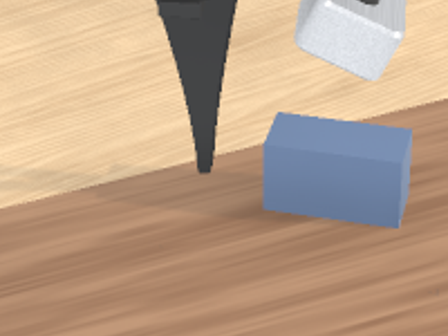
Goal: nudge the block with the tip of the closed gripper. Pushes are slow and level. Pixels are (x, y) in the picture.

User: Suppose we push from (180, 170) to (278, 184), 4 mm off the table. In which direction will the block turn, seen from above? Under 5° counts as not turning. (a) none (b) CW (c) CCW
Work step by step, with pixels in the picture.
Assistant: In the picture, it goes mostly right.
The center of mass is at (337, 169). Projected to the push's height, it's at (336, 193).
The push's line passes through the center of mass.
Pushing right, through the center of mass, slides it with almost no turn.
Answer: a
